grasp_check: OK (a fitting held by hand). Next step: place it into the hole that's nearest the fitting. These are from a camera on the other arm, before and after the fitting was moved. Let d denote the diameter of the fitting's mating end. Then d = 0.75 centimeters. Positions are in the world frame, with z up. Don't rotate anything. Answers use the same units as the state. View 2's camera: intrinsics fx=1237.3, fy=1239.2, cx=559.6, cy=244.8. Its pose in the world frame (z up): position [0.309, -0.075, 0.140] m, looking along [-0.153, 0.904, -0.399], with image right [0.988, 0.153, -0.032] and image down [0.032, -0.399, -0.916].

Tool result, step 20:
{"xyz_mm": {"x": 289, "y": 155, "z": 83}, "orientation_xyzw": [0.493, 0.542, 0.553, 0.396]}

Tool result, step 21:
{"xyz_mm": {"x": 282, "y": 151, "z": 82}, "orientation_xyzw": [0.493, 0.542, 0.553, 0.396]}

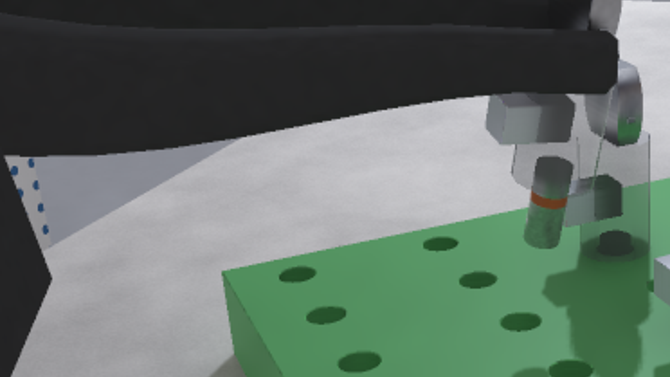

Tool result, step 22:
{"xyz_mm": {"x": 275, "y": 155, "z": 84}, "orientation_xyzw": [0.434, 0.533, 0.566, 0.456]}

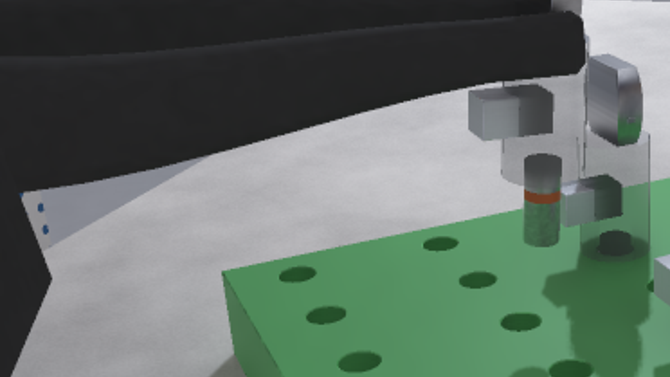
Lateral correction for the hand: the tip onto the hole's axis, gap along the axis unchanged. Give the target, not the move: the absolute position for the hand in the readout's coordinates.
{"x": 270, "y": 154, "z": 84}

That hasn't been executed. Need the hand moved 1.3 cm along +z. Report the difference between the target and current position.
{"x": 0, "y": 0, "z": 13}
